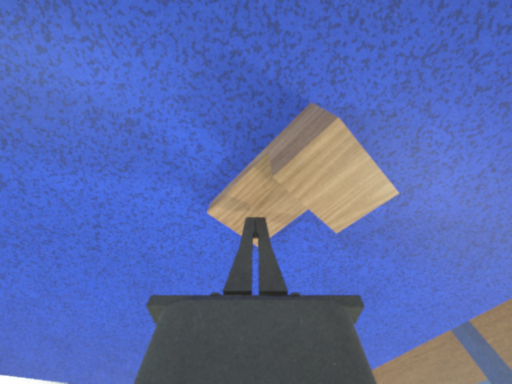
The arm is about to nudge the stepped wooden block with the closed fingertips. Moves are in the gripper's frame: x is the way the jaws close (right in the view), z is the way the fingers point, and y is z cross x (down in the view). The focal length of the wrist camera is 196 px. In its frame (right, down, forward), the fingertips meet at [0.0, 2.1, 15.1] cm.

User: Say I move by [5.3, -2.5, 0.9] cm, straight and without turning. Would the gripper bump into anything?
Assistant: Yes.

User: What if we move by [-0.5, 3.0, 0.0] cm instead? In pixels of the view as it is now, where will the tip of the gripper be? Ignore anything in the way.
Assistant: [249, 247]

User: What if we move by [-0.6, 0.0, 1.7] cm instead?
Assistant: [248, 206]

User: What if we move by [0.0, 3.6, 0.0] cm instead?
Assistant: [255, 252]

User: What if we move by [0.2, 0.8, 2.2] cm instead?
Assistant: [257, 210]
